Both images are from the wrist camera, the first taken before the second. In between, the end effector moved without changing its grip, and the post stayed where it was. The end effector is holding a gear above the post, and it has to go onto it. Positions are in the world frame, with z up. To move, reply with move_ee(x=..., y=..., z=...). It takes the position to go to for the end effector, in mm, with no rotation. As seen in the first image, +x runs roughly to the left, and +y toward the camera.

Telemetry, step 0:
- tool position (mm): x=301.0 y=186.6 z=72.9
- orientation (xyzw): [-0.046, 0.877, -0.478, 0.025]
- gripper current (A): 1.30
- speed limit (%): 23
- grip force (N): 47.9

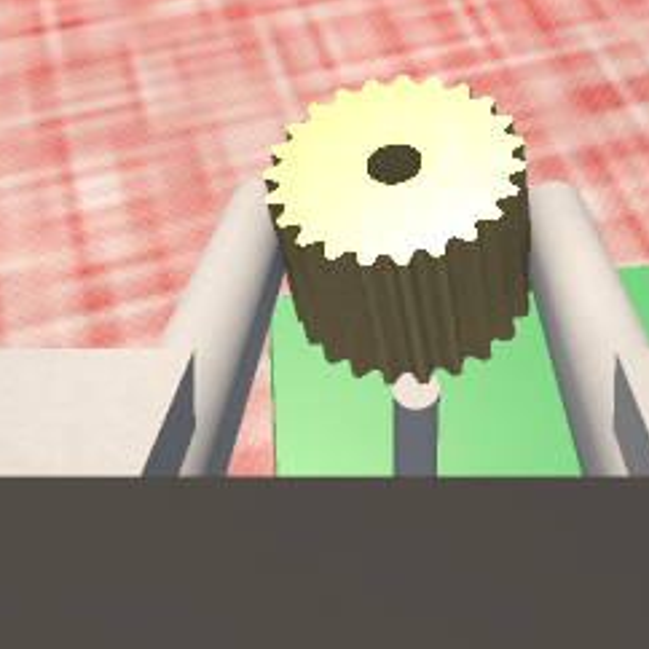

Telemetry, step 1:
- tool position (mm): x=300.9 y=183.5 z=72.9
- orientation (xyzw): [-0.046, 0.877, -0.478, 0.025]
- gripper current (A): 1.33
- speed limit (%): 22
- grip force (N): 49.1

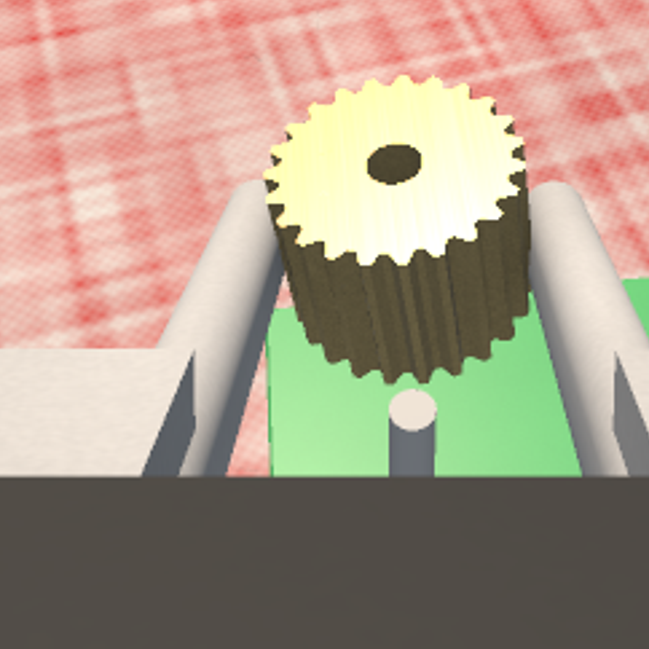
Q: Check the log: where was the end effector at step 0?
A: x=301.0 y=186.6 z=72.9
